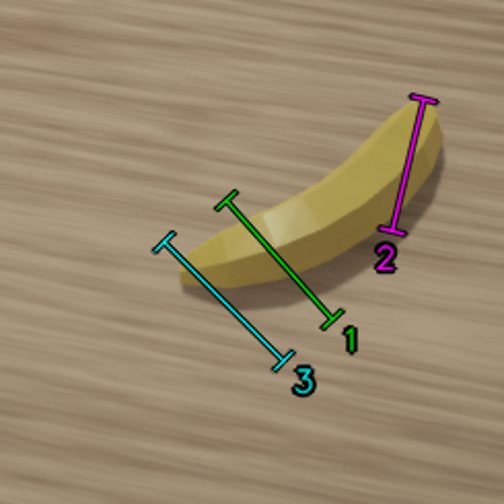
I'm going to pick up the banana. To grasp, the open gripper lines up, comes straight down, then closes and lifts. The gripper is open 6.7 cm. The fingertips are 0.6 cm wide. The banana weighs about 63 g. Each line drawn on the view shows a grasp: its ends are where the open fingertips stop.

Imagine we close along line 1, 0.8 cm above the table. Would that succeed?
Yes.
